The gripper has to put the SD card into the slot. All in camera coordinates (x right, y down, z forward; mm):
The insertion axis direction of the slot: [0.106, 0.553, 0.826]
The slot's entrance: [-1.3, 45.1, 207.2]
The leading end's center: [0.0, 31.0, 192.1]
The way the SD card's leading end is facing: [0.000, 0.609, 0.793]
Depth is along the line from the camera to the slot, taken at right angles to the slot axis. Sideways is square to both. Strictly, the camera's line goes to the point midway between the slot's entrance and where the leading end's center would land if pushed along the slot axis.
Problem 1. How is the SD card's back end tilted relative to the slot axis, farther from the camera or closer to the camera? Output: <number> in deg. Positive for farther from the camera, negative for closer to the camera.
+2
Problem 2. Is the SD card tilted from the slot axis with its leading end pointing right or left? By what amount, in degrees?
left, 7 deg
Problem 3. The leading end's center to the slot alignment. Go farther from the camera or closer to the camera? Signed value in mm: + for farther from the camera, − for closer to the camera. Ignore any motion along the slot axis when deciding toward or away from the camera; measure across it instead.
-2.4
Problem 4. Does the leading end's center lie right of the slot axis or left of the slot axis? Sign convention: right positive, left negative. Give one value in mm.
+4.2
